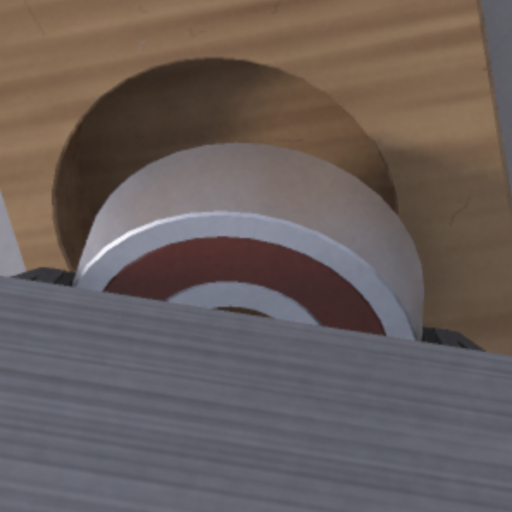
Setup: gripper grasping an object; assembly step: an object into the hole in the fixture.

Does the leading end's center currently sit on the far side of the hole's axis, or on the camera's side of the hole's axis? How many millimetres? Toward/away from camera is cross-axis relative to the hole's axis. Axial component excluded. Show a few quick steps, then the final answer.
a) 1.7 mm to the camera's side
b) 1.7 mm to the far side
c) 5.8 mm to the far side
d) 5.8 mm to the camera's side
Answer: Leading end at (251, 285), hole at (222, 220)
Gap along the axis ≈ 3.4 mm
Pushed straight in, it lands at (254, 271)
Its miss has a component of 42.1 px away from the camera
Scale that way ≈ 7.27 px/mm
Offset = 42.1 / 7.27 = 5.8 mm
Answer: c
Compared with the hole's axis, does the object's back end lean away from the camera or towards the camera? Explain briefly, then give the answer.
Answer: Leading end at (251, 285)
10 mm back along its center line: (240, 340)
If it were straight, that would be at (241, 330)
The difference has a component of 10.0 px away from the camera
At about 7.42 px/mm, that's 10.0 / 7.42 = 1.3 mm
Its back end leans asin(1.3 / 10) = 7° that way, so its leading end points towards the camera
Answer: Away
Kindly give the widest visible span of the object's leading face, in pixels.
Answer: 340
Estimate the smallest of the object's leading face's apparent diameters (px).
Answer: 263
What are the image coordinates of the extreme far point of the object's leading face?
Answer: (220, 404)
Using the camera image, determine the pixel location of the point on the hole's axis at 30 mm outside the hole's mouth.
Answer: (184, 359)
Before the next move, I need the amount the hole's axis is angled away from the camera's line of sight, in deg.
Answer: 29
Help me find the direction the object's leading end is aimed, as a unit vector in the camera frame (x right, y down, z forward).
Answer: [0.18, -0.61, 0.77]
